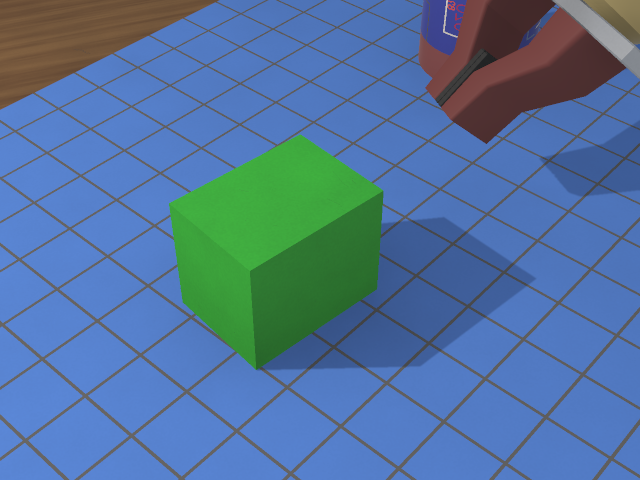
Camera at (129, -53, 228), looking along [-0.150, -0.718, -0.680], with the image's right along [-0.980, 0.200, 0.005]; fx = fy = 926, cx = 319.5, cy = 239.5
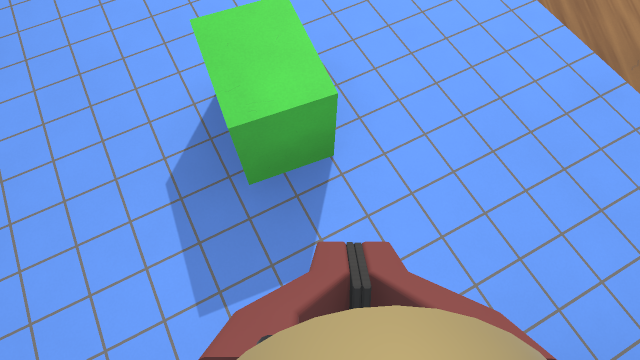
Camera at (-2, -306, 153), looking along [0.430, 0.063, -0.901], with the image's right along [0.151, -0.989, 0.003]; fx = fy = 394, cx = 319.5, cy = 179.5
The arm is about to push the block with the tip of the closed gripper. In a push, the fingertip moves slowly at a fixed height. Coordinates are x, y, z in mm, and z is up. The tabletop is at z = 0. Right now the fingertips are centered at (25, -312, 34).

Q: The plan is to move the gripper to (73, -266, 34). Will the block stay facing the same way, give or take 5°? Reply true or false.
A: false

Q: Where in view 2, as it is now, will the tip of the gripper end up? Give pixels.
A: (240, 122)
